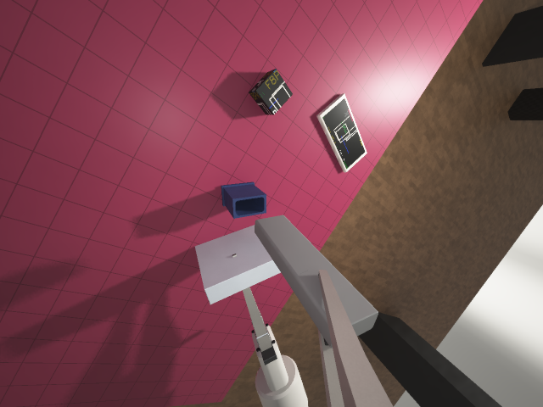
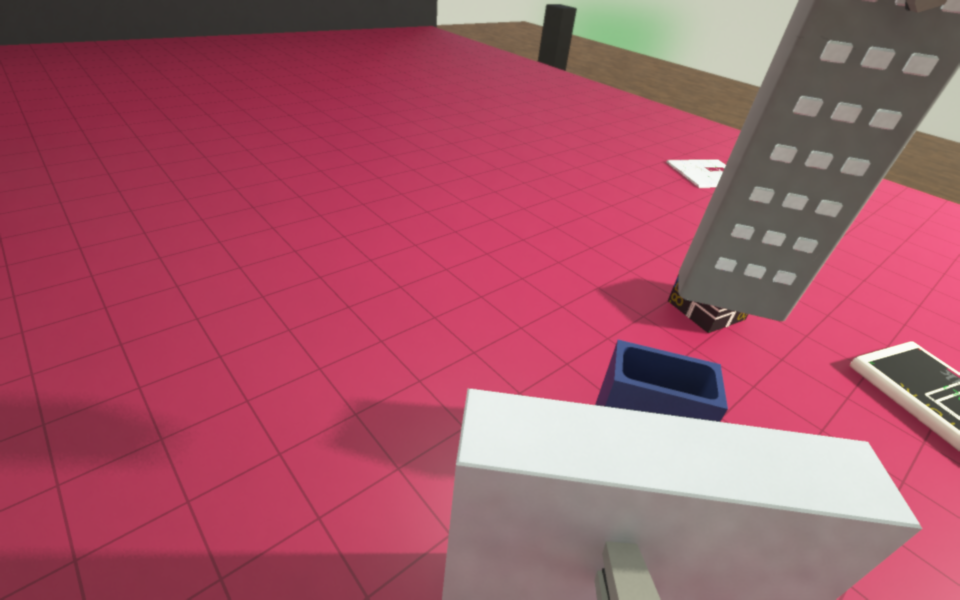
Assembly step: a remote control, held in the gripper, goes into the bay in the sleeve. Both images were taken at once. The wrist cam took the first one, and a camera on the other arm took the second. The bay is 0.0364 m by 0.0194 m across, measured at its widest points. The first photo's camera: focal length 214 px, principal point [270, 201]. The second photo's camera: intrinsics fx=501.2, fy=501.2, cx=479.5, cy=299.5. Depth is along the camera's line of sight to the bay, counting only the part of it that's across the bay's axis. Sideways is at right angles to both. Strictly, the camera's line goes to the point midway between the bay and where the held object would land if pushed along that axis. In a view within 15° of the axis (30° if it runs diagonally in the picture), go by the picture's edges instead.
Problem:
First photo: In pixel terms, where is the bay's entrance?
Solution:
[250, 206]

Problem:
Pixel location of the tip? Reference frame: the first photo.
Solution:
[269, 223]

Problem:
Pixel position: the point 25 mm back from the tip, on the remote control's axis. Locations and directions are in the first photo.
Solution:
[280, 237]

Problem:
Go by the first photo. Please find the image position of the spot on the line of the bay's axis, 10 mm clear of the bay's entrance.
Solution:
[253, 209]

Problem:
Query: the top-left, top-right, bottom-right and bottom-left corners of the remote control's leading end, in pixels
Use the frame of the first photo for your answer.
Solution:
[255, 220], [283, 215], [282, 227], [254, 232]

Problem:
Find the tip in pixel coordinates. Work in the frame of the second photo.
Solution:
[729, 295]

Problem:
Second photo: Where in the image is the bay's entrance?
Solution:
[669, 371]

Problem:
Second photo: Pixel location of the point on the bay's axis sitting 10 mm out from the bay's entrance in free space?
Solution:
[677, 353]

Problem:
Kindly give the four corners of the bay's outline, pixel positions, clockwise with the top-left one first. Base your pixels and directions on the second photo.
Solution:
[623, 344], [714, 366], [719, 401], [621, 377]

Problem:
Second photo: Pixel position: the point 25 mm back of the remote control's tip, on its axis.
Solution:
[763, 233]

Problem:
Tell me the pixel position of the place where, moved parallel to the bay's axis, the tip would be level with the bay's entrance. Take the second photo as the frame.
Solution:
[685, 383]

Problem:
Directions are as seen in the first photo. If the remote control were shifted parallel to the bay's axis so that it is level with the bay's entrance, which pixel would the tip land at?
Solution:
[255, 208]

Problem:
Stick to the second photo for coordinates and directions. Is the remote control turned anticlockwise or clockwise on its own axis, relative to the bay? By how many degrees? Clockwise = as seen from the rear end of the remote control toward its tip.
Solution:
1° clockwise

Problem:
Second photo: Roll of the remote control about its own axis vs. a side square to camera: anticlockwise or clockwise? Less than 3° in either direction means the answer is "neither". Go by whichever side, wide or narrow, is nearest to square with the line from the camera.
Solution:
anticlockwise

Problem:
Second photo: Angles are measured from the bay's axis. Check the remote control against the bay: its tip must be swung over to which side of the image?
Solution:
Right

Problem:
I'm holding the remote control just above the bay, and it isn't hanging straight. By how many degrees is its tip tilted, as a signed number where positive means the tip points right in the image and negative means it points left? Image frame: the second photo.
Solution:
-2°

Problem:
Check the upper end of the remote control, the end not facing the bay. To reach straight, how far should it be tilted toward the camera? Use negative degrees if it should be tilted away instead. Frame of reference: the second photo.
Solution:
-5°

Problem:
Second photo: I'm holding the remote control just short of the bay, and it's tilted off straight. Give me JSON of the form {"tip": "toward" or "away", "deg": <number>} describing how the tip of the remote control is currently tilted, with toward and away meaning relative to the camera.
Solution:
{"tip": "away", "deg": 5}

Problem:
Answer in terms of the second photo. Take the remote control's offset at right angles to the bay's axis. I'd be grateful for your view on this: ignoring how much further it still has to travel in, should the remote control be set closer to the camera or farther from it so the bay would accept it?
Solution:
farther
